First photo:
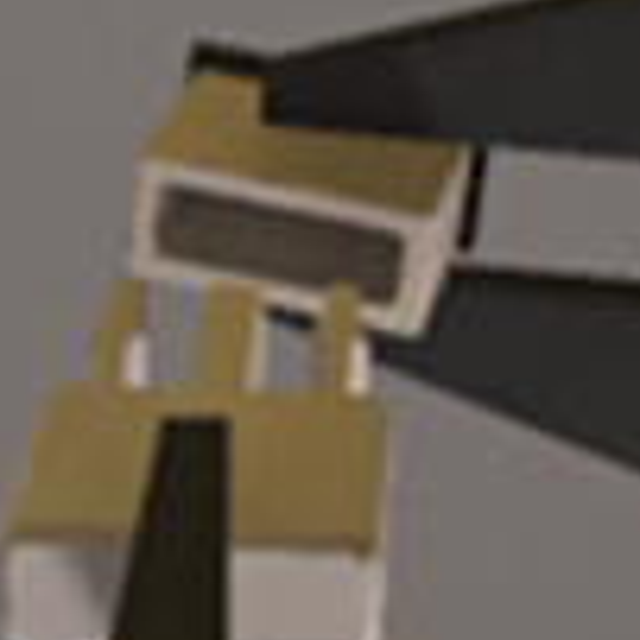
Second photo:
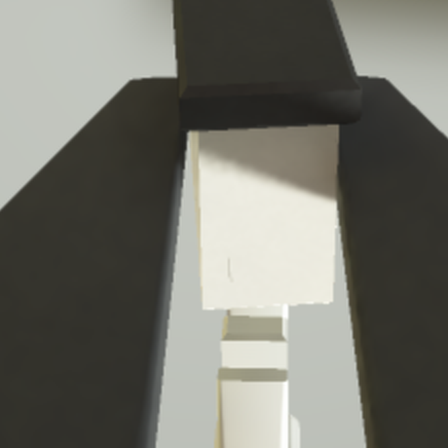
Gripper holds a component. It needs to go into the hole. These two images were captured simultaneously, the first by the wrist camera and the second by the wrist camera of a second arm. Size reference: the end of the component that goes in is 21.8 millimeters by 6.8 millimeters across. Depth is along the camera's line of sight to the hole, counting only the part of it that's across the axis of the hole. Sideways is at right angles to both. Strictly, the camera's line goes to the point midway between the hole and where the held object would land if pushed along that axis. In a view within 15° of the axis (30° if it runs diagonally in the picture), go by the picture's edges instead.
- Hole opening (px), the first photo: (276, 244)
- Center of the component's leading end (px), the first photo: (238, 318)
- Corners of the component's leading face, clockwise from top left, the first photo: (118, 277), (358, 284), (357, 358), (119, 351)
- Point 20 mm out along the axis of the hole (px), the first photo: (214, 354)
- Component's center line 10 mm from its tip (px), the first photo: (226, 380)
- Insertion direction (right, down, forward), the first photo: [0.23, -0.25, 0.94]
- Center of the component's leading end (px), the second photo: (254, 324)
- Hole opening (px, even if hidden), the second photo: (254, 216)
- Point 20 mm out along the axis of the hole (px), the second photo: (254, 369)
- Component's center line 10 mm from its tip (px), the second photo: (255, 408)
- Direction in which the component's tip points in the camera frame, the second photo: [-0.01, -0.97, -0.25]
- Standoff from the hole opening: 13.7 mm
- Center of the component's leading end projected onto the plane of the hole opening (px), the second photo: (254, 218)
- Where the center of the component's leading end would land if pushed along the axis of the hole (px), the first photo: (279, 245)
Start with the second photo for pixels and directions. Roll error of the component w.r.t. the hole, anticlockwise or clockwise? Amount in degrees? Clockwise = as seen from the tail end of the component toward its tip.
Anticlockwise, 7°
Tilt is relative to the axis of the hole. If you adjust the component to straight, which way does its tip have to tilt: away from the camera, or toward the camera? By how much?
Toward the camera, 10 degrees
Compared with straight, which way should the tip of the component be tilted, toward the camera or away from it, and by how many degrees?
Toward the camera, 10°
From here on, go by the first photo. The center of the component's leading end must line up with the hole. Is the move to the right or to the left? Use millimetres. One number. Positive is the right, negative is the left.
-0.2
